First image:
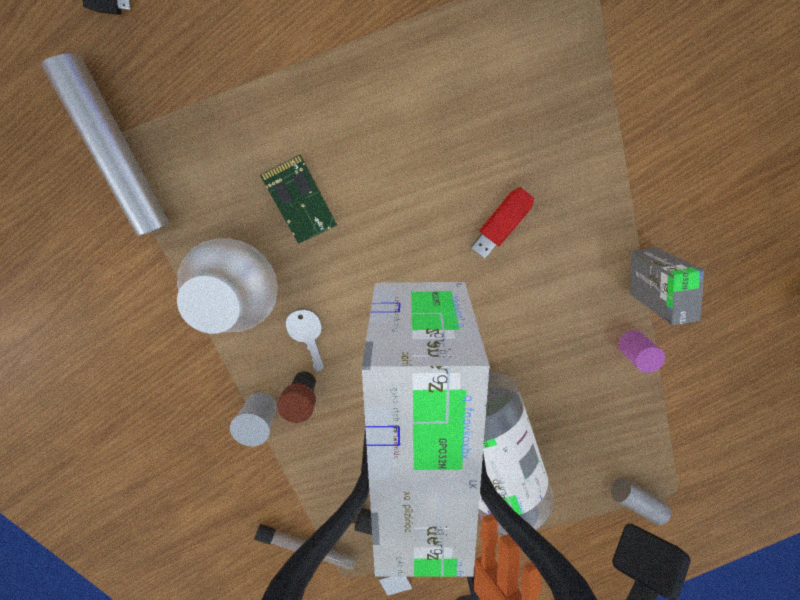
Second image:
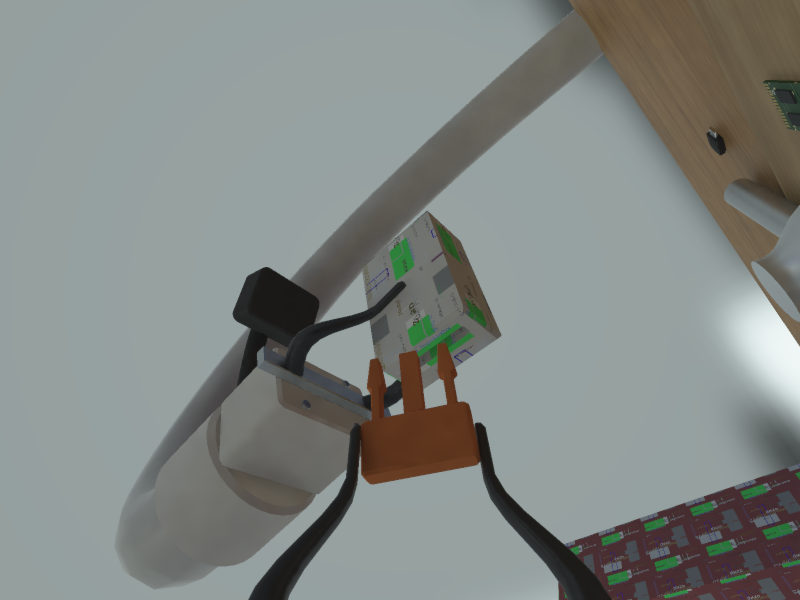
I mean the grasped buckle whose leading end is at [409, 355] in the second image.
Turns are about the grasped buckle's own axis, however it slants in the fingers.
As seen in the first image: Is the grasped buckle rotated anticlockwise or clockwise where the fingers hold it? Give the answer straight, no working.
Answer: Clockwise
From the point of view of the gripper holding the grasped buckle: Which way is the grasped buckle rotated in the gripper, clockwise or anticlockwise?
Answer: Anticlockwise
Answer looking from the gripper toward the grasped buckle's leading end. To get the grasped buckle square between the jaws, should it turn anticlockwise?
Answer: No
